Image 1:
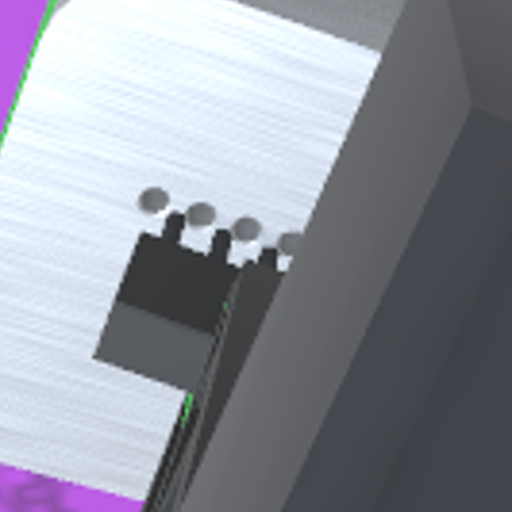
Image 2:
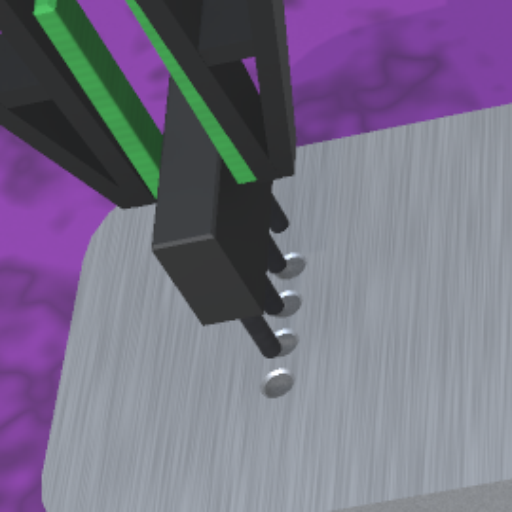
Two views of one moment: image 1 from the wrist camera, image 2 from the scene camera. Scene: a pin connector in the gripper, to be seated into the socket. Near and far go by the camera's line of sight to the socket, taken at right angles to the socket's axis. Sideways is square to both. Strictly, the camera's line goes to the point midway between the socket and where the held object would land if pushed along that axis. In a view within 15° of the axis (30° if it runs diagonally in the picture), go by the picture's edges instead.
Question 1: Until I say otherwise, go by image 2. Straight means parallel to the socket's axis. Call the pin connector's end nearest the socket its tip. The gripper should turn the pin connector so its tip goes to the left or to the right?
So the tip goes to the left.
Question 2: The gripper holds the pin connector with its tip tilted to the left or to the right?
The tip is tilted to the right.
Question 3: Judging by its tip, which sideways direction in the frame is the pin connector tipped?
Right
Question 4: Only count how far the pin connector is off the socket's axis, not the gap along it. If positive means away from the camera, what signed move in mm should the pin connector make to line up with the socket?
-2.2 mm
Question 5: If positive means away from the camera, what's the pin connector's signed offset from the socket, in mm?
+2.2 mm
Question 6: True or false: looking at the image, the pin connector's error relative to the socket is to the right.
True
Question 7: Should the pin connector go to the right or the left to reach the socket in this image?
The left
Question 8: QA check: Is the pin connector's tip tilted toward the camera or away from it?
The tip is tilted 5° away from the camera.
